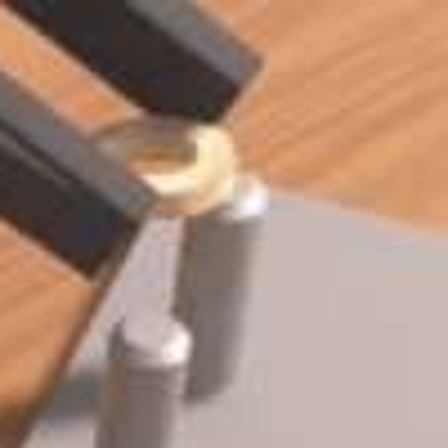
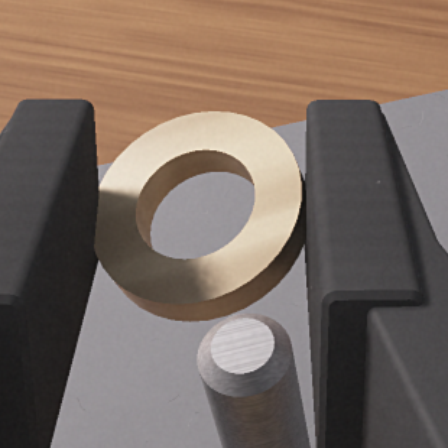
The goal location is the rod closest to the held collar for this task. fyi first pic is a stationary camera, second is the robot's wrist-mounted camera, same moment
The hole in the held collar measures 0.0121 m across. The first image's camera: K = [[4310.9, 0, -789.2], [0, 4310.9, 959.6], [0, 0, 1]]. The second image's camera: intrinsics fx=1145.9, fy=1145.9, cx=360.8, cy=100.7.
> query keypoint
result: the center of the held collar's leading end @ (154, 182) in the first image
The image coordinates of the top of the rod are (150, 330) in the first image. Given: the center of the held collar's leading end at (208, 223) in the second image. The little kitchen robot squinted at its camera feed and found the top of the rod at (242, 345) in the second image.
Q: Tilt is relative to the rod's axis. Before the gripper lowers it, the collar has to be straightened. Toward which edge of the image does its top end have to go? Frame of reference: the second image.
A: Right

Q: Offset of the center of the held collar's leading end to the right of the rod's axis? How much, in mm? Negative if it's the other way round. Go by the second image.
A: -0.5

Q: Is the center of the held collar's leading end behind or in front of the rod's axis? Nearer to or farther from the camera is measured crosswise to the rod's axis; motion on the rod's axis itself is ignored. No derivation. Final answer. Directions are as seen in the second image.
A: in front

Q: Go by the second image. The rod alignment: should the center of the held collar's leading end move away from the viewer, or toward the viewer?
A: away

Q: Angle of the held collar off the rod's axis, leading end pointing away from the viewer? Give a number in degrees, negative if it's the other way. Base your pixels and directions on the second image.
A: 7

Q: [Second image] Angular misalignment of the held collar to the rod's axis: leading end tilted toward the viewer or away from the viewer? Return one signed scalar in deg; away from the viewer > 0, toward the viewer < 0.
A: 7

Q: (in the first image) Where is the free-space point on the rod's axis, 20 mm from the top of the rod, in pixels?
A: (164, 224)

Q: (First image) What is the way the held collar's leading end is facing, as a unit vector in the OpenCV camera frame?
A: [0.11, 0.77, 0.63]

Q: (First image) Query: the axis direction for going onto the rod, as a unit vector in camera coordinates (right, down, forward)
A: [0.07, 0.63, 0.78]

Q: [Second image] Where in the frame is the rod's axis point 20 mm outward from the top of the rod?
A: (218, 244)

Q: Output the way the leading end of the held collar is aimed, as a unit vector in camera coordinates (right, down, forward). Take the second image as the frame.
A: [0.18, 0.55, 0.82]

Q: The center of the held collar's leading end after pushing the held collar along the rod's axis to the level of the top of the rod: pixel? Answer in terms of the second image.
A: (242, 362)

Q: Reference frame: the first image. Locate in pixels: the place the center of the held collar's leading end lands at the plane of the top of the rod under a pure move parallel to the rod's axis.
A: (136, 324)
